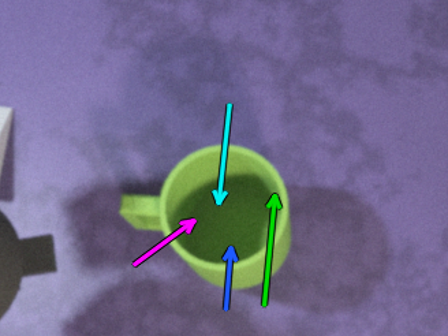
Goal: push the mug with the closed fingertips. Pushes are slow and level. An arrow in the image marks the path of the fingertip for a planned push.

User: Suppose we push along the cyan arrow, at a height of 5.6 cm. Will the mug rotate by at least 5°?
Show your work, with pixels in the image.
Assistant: The push goes from [229, 105] to [218, 203].
In the image, it goes mostly down.
The center of mass is at [222, 222]. Projected to the push's height, it's at [218, 215].
The push's line passes through the center of mass.
Pushing down, through the center of mass, slides it with almost no turn.
Answer: No
